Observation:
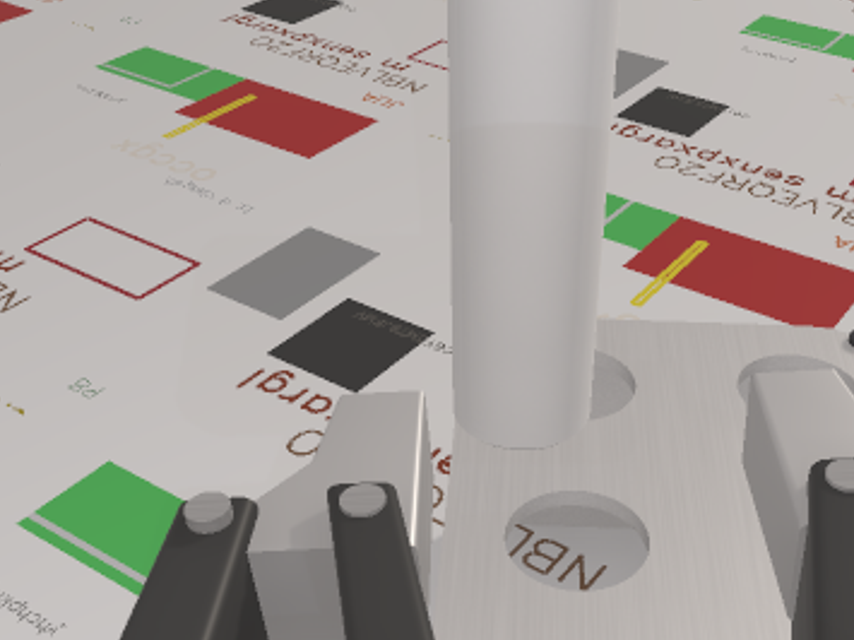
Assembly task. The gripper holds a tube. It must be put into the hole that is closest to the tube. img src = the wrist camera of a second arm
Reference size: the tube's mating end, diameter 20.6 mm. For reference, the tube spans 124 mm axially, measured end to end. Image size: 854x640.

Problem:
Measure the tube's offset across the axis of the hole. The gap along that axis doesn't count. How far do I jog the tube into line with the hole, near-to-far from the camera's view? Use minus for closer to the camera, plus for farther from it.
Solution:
+1.9 mm

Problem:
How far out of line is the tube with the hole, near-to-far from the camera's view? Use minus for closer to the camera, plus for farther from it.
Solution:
-1.9 mm

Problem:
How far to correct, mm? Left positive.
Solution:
-9.9 mm

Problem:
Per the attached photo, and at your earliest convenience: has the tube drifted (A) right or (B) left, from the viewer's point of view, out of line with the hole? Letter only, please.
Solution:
B

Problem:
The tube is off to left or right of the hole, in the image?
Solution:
Left

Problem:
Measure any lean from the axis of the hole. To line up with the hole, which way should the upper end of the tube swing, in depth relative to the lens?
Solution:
Toward the lens
